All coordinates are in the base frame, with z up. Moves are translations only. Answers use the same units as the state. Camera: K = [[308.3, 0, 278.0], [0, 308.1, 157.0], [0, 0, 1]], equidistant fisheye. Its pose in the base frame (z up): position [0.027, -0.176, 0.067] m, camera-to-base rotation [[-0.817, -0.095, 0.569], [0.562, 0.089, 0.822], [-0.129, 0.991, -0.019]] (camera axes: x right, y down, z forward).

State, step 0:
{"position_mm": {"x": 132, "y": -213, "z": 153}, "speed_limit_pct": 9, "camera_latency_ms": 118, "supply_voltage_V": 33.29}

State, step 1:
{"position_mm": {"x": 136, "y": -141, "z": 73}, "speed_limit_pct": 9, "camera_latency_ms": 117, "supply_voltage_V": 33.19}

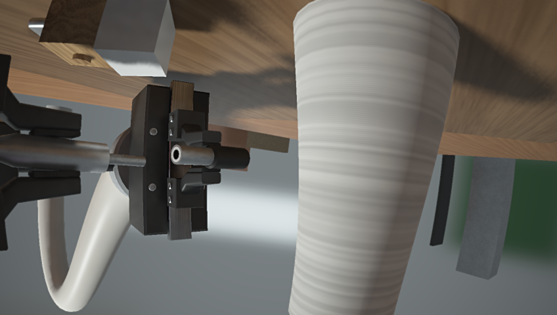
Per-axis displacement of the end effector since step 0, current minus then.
{"x": 4, "y": 72, "z": -80}
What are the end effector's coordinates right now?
{"x": 136, "y": -141, "z": 73}
